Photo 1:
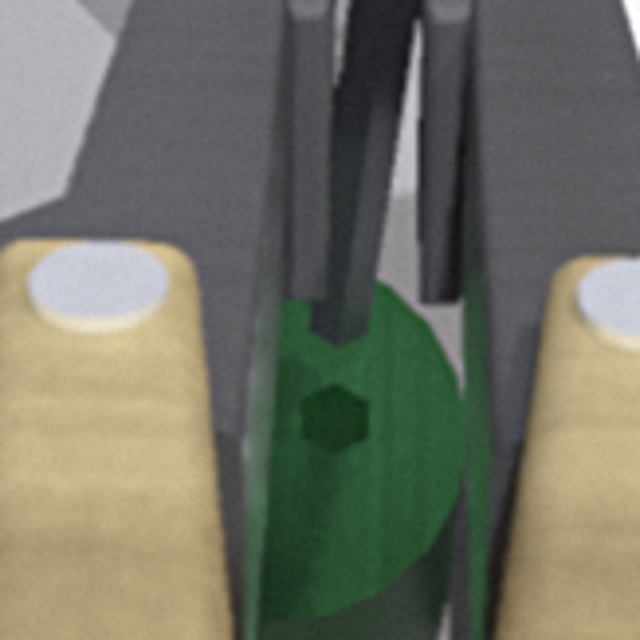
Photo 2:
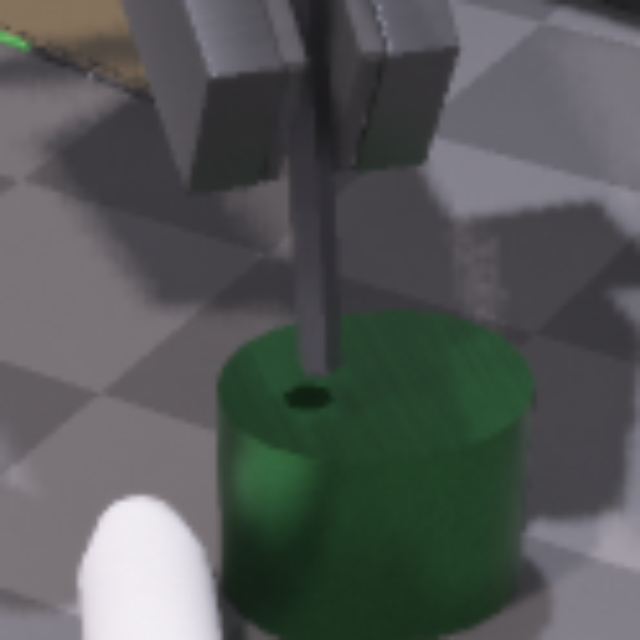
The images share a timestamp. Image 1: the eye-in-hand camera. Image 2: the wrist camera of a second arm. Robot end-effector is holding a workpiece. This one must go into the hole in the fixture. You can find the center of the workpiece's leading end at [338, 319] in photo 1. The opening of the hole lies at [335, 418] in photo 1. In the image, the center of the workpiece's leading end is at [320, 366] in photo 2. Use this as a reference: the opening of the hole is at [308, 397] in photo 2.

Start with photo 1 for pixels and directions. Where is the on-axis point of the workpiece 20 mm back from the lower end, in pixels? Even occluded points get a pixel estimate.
[366, 124]
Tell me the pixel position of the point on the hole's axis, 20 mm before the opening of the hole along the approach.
[340, 236]
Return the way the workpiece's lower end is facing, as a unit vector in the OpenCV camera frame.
[-0.04, 0.62, 0.78]
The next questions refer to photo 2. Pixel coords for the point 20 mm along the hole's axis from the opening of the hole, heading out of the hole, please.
[310, 186]
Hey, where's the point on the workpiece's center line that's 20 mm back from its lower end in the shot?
[309, 150]
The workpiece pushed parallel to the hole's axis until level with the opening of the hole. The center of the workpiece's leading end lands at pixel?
[319, 419]
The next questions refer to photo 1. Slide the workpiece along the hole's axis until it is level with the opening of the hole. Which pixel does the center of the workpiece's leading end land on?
[336, 363]
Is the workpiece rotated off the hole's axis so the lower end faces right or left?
left
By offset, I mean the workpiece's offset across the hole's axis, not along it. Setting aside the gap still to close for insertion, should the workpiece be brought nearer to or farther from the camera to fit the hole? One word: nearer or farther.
nearer
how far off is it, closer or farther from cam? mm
farther, 3.4 mm
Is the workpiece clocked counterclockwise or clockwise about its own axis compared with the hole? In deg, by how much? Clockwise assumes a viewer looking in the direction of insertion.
0.0°
